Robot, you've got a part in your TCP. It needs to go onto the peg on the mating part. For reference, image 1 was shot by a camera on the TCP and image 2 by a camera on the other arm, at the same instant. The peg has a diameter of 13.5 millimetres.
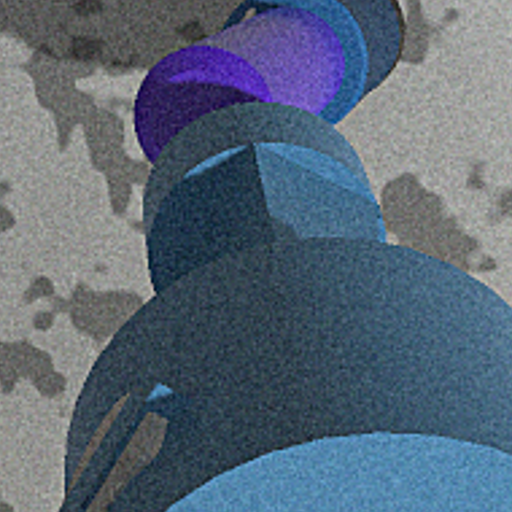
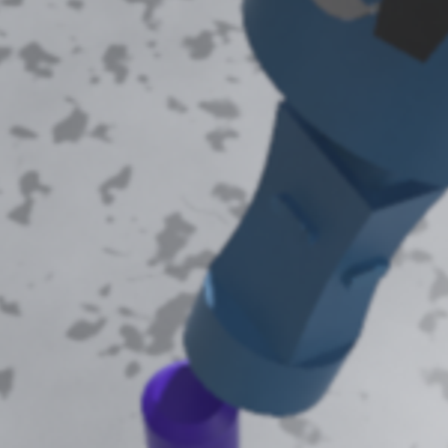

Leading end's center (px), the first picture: x=256, y=206
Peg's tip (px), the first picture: x=199, y=120
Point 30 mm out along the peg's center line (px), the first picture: x=127, y=166
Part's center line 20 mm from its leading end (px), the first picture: x=280, y=307
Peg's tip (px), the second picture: x=189, y=393
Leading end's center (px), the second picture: x=257, y=355
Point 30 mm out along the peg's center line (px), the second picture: x=178, y=242
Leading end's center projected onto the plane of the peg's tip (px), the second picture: x=256, y=375
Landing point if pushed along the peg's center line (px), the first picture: x=264, y=198
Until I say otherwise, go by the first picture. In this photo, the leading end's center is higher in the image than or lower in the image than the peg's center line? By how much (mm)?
7.1 mm lower
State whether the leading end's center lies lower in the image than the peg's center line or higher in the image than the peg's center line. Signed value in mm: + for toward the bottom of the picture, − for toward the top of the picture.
7.1
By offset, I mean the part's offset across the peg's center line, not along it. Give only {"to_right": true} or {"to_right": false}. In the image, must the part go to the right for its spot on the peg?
{"to_right": false}
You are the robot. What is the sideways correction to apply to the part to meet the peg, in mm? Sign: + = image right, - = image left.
-6.1 mm
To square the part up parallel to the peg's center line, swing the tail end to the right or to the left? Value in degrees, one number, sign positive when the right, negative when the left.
-15
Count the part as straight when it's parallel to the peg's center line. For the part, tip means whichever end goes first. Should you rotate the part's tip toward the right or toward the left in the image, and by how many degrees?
Toward the right, 15°
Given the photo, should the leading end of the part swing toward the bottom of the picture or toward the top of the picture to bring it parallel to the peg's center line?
Down
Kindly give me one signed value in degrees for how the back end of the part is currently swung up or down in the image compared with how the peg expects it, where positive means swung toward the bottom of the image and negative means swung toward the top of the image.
+14°
